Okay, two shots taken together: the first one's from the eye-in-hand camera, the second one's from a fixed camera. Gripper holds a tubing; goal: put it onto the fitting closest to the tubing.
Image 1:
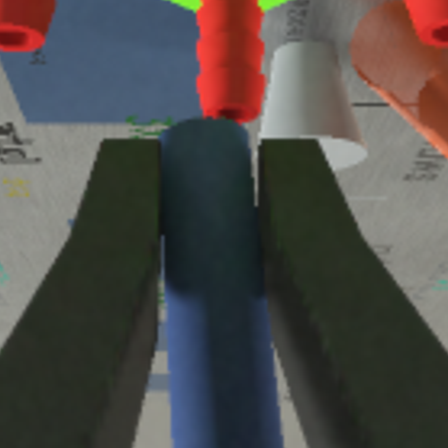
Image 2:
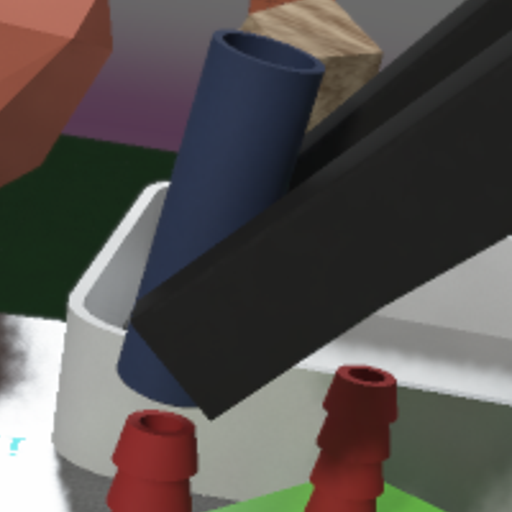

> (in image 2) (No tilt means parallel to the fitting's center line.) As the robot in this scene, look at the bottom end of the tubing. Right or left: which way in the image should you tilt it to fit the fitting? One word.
right
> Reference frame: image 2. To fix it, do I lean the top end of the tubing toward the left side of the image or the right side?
Left side
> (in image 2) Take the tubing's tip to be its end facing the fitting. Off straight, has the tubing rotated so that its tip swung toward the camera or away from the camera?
Away from the camera
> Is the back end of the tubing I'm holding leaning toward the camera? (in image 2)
Yes.
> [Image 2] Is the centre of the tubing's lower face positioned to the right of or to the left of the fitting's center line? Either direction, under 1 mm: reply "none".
none
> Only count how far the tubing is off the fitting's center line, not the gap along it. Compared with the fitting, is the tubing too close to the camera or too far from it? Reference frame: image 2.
Too far
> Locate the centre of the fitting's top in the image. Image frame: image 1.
(231, 114)
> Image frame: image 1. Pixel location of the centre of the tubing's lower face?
(203, 137)
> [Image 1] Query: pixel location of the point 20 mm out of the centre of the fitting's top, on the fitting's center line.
(234, 257)
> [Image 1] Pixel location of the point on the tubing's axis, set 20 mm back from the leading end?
(214, 279)
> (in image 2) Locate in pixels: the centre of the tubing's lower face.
(169, 383)
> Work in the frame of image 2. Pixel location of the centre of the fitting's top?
(161, 422)
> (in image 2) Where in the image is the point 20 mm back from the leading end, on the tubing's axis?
(214, 231)
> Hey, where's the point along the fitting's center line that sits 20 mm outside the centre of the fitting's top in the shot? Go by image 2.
(185, 261)
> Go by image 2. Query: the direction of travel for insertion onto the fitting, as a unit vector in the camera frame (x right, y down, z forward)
[-0.17, 0.94, 0.29]
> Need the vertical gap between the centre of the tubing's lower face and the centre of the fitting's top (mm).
4 mm
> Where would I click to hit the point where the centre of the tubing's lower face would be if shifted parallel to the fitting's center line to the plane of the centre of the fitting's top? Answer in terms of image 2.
(165, 410)
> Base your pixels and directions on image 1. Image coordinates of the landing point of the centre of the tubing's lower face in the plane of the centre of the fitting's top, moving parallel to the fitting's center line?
(203, 113)
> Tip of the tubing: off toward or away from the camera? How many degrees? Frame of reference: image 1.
Away, 8°
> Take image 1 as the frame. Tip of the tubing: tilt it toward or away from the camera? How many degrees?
Toward, 8°
